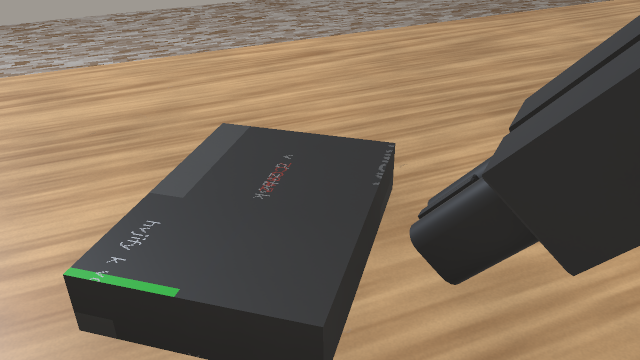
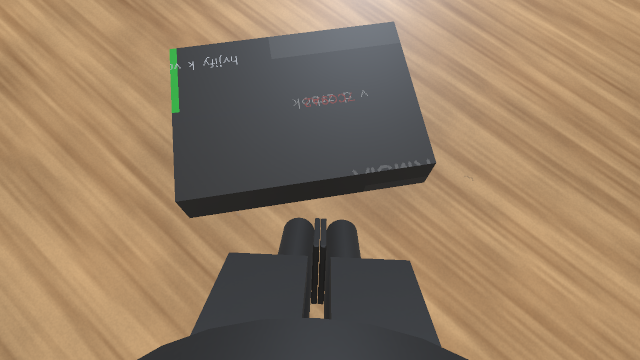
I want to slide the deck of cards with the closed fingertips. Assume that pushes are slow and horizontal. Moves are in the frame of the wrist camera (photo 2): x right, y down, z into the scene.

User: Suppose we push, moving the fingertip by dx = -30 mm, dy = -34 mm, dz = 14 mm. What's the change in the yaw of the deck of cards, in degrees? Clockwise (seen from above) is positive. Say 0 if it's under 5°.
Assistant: 26

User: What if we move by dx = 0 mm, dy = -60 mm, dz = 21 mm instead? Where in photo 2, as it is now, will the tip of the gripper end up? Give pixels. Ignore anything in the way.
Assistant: [319, 88]
